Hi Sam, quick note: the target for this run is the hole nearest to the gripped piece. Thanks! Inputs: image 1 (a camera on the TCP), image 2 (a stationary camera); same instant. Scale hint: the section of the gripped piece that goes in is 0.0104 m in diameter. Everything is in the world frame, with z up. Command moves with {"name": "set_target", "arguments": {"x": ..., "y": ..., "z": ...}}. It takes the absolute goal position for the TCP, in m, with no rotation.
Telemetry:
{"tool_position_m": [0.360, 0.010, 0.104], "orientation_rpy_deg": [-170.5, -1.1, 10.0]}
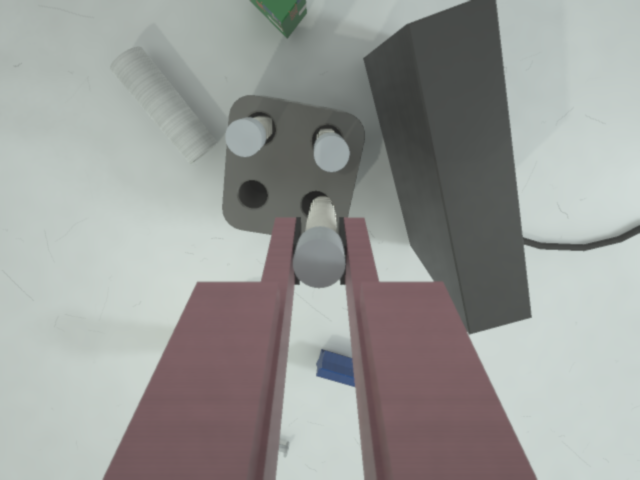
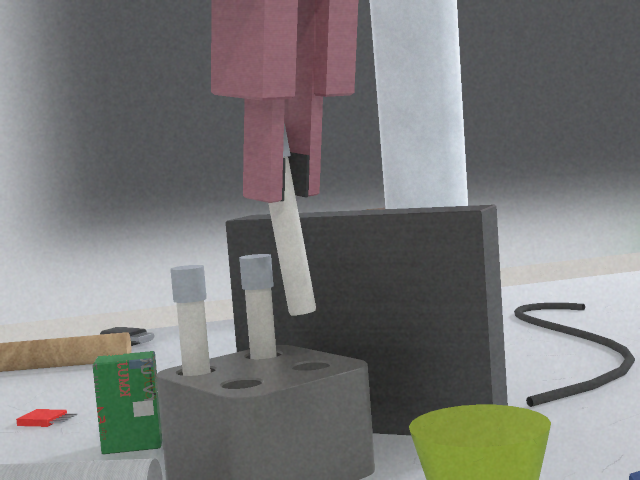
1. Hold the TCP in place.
{"name": "set_target", "arguments": {"x": 0.360, "y": 0.010, "z": 0.104}}
